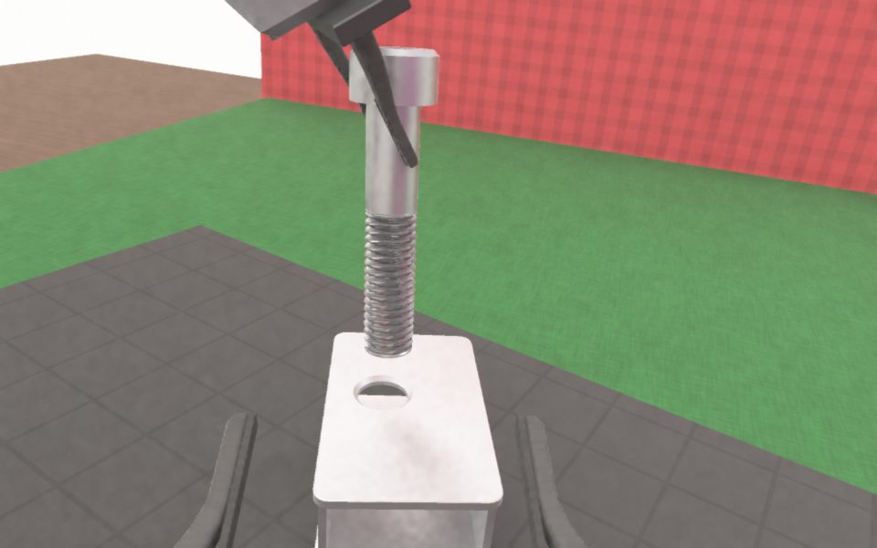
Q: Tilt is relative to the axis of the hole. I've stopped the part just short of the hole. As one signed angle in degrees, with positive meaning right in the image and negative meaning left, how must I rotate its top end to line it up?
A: 2°
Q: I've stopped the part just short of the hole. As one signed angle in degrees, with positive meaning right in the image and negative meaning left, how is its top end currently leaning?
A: -2°
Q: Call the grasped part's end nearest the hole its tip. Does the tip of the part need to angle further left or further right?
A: Further left
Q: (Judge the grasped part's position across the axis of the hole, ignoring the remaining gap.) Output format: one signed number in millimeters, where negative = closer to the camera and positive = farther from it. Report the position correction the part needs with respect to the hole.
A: 7.0
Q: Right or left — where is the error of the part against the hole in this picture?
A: Right
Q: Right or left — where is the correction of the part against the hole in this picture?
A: Left
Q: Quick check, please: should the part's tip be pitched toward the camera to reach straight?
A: No
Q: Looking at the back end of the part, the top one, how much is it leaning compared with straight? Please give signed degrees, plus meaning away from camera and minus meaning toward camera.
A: +5°
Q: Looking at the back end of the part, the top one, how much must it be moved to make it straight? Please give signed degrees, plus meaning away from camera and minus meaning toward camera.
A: -5°
